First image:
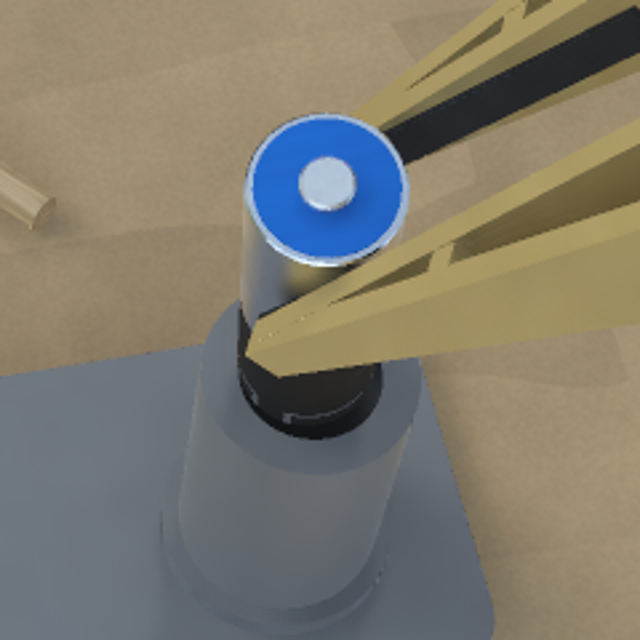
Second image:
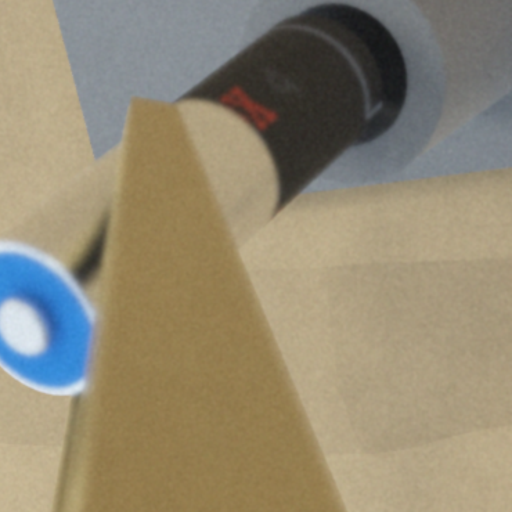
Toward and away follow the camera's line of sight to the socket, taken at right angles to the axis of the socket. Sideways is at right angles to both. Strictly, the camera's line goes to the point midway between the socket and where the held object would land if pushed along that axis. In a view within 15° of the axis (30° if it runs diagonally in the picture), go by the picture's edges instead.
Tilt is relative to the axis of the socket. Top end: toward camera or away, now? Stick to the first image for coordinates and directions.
toward
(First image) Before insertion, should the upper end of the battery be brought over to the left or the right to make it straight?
right
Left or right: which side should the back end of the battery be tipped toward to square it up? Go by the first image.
Right
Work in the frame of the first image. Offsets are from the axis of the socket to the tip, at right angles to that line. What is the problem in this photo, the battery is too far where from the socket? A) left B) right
A
